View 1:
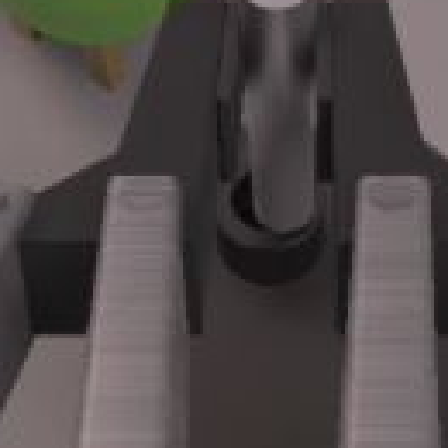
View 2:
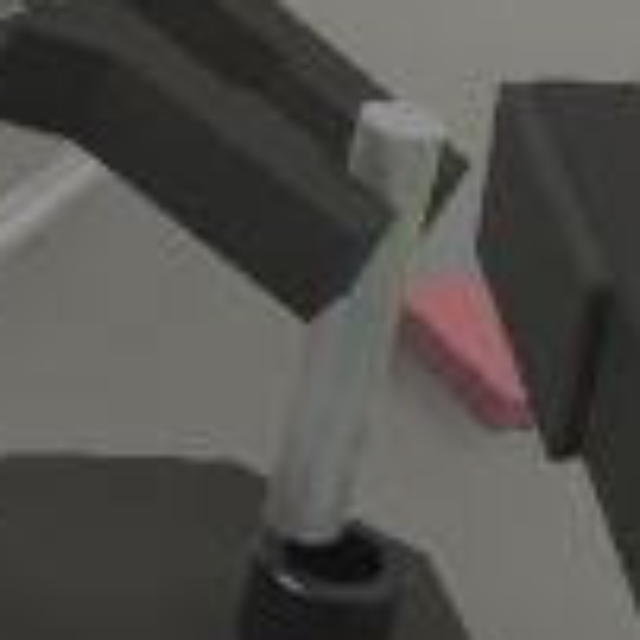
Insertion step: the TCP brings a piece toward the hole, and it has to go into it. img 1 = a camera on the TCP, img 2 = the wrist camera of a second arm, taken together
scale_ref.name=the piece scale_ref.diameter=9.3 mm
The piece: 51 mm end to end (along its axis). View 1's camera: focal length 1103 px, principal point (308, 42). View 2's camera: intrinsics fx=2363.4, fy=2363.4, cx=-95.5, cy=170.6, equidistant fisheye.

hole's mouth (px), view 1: (268, 198)
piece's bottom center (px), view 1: (283, 205)
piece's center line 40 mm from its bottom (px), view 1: (278, 37)
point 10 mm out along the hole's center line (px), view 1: (267, 163)
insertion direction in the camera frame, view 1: [0.00, 0.65, 0.76]
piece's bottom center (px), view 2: (302, 520)
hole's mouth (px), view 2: (334, 553)
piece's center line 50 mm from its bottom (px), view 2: (401, 124)
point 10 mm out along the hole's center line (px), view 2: (353, 481)
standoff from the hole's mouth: 4.0 mm
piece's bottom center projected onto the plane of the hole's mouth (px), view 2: (295, 548)
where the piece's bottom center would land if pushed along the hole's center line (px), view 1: (284, 219)
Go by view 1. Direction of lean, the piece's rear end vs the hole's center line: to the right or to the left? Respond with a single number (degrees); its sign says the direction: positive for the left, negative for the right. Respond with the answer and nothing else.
0.0
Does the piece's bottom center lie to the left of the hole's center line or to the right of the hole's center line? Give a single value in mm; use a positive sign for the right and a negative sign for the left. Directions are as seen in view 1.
2.3
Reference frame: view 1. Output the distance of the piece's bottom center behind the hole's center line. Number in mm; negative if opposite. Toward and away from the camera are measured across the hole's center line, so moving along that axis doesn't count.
-4.0
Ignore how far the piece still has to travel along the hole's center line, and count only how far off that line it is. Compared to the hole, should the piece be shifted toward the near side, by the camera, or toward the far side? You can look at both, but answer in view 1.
Toward the far side, 4.0 mm.
